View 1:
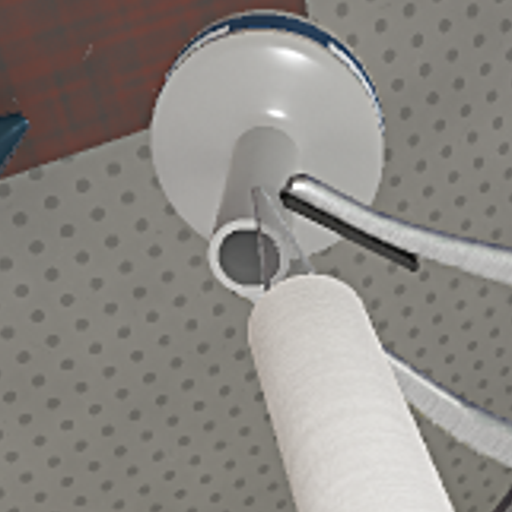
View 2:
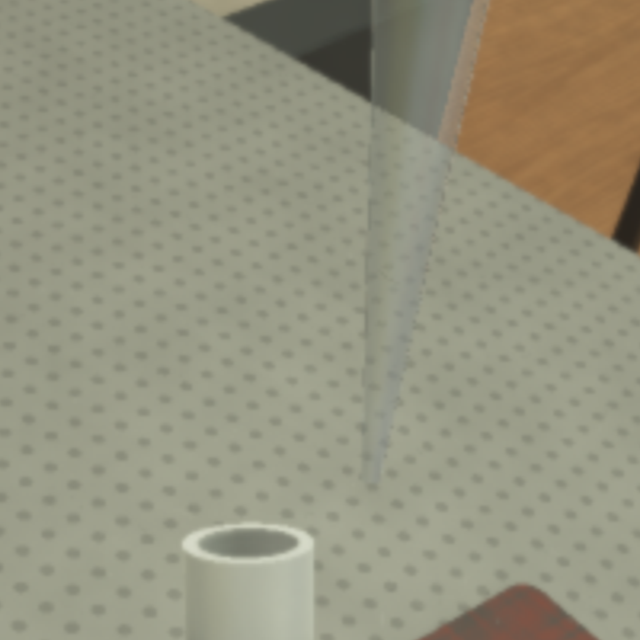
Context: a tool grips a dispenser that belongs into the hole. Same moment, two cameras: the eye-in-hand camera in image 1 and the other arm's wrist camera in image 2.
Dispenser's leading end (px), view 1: [258, 191]
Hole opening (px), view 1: [248, 257]
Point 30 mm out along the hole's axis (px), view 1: [236, 328]
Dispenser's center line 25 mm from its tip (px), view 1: [279, 250]
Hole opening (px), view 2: [248, 542]
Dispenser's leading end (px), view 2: [370, 479]
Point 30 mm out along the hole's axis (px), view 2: [243, 270]
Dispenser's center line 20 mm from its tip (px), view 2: [391, 311]
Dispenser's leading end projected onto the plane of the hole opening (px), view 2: [369, 527]
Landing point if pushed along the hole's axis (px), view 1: [260, 180]

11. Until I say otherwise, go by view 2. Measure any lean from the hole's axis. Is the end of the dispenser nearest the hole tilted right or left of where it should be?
left

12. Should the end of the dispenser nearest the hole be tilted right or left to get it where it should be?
right

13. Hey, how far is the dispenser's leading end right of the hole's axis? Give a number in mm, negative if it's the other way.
+14.1

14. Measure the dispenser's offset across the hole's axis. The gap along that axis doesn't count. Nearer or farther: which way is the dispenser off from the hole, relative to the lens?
Farther

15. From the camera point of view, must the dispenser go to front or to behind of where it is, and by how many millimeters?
To front, 6.0 mm

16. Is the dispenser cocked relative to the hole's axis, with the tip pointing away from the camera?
Yes

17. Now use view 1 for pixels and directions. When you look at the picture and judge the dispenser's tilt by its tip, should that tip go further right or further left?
The tip should go further right.

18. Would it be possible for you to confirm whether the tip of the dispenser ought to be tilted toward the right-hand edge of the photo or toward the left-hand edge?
It ought to be tilted toward the right-hand edge.
